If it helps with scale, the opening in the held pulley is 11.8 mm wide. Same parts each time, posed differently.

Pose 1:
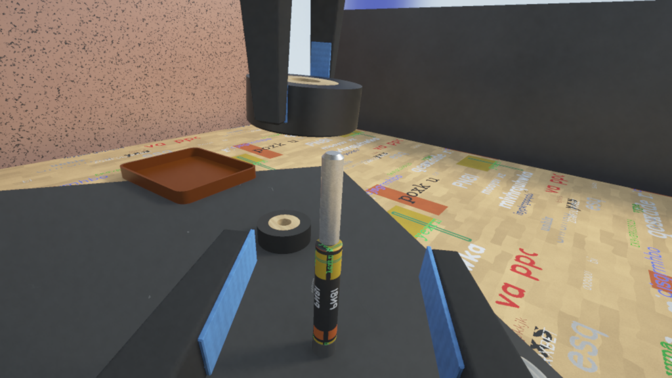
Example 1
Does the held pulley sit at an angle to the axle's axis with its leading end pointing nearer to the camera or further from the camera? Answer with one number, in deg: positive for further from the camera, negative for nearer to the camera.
0
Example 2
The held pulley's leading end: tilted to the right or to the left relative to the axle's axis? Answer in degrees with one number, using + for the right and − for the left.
-3
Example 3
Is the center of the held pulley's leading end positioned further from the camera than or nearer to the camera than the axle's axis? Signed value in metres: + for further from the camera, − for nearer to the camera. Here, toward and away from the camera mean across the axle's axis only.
+0.0051
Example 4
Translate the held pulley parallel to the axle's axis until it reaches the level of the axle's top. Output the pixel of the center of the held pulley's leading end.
(302, 148)

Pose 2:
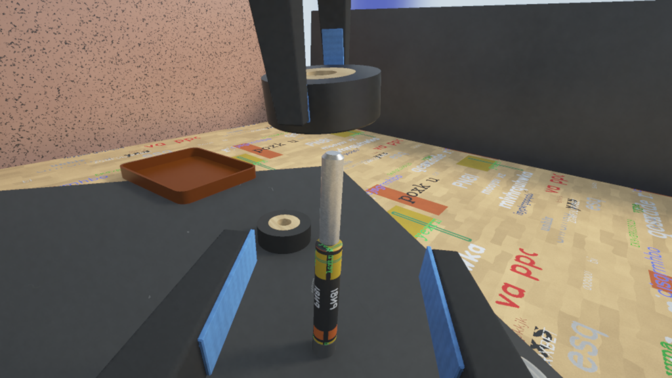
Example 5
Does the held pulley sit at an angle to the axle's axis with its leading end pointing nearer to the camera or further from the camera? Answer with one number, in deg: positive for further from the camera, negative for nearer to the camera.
+5
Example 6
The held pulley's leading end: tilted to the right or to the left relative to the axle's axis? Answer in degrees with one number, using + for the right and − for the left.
+6
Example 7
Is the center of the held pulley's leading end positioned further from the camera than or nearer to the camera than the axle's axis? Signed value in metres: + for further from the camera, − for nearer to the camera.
+0.0025
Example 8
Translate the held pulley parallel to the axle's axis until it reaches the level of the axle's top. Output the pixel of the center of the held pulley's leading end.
(322, 150)

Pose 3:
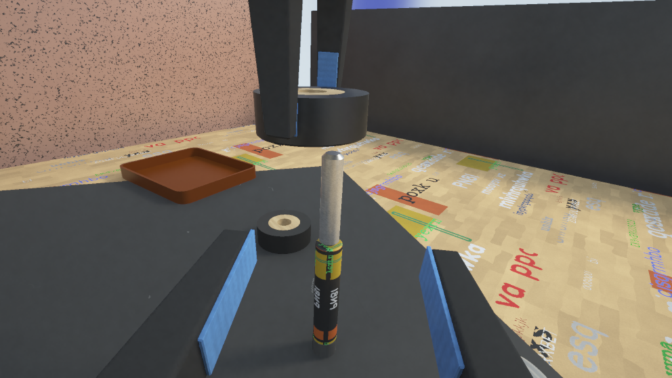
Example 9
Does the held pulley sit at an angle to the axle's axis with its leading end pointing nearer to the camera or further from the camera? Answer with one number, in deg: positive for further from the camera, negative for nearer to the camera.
-1
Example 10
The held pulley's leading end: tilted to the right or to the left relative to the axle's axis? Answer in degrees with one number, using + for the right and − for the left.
+1
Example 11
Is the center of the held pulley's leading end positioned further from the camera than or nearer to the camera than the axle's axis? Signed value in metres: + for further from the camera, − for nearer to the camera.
+0.0032
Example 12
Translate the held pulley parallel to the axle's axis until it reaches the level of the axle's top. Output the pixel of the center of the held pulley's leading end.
(311, 149)

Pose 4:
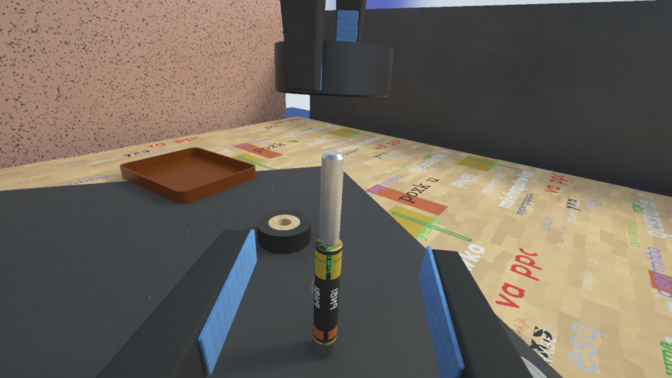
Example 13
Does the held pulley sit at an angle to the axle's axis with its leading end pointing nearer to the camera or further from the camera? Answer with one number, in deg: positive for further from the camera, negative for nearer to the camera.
-5
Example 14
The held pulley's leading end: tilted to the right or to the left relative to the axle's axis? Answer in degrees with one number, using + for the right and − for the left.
0
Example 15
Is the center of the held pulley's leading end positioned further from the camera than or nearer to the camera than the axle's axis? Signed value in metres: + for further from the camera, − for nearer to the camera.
+0.0042
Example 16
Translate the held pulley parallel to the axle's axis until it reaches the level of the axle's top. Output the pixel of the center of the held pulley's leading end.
(329, 149)

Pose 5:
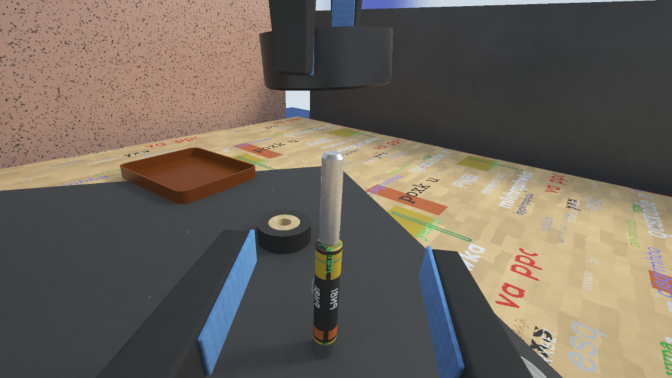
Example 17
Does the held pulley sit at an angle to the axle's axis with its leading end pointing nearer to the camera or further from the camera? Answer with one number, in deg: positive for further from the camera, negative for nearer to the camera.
-1
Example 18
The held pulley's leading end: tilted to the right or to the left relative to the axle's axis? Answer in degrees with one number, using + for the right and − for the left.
+5
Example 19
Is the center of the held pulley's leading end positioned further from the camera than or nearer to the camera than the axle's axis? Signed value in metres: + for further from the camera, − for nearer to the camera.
-0.0064
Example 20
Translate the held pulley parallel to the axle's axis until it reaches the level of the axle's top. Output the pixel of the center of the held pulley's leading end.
(325, 157)

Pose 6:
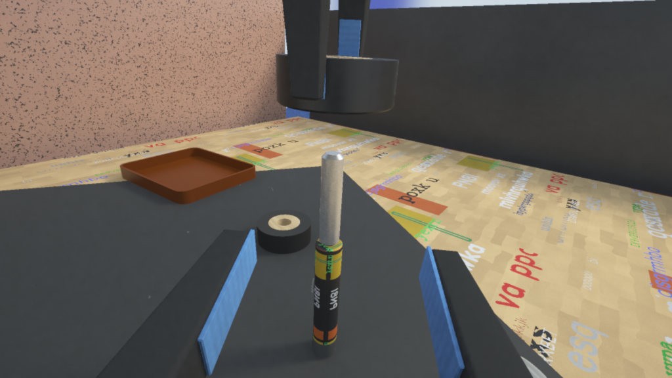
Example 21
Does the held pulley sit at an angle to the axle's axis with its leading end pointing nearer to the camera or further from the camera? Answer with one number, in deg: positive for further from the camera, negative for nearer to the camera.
0
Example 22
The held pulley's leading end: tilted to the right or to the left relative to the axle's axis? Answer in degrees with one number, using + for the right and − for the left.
0
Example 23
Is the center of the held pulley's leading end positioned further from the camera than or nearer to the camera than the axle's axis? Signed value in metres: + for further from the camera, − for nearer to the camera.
0.0000
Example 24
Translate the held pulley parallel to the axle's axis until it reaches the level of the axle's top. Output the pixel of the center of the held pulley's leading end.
(333, 152)

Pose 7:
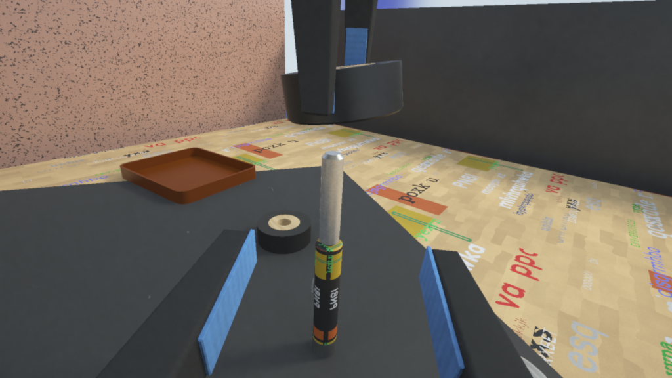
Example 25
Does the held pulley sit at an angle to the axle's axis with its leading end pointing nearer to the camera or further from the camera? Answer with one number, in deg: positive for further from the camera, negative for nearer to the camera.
-2
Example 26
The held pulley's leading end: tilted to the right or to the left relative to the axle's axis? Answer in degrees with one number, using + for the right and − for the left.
+9
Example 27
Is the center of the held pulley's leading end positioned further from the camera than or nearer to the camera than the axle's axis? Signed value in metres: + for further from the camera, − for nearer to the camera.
-0.0004
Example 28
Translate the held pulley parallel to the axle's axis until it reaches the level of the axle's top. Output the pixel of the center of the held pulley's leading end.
(342, 153)
